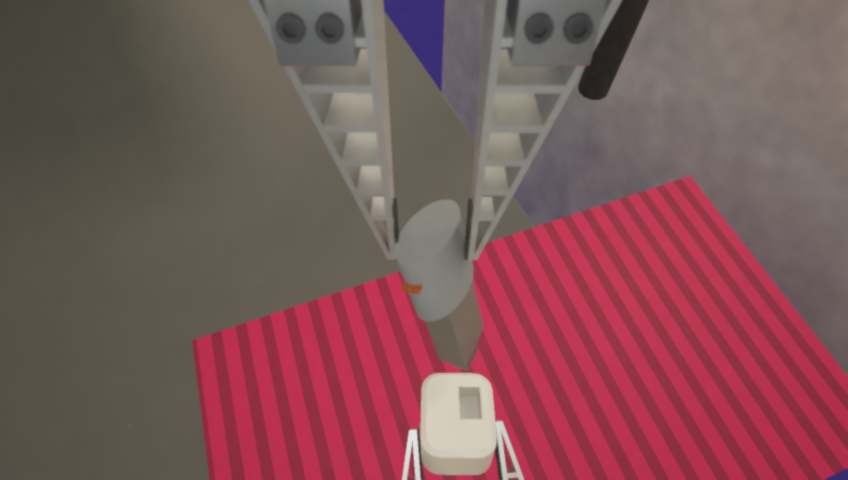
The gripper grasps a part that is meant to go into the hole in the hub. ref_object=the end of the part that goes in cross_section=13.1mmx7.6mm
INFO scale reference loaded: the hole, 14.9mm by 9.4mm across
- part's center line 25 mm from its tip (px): (455, 321)

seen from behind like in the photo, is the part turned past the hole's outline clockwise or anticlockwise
clockwise

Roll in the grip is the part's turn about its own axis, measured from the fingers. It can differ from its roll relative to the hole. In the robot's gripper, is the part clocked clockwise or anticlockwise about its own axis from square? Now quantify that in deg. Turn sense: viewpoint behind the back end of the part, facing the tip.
clockwise, 25 deg
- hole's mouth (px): (469, 401)
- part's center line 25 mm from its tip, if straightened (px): (469, 324)
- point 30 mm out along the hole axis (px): (474, 367)

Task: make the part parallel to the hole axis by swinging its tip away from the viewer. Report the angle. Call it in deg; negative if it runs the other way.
3
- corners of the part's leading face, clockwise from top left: (464, 343), (478, 347), (468, 370), (453, 366)
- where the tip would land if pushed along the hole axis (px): (464, 374)

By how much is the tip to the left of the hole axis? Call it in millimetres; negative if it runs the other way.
4.1

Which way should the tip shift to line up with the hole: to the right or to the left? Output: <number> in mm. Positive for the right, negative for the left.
4.1
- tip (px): (466, 356)

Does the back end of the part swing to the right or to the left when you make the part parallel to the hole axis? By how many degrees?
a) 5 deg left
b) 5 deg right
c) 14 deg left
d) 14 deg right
d

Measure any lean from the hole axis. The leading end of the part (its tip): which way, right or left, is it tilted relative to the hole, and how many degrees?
Right, 14°
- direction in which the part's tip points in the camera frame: [0.23, 0.74, 0.63]

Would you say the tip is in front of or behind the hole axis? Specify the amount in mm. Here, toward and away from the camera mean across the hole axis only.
behind, 12.7 mm

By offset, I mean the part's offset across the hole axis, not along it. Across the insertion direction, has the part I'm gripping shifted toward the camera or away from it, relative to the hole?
It has shifted away from the camera.
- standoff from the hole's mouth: 15.8 mm
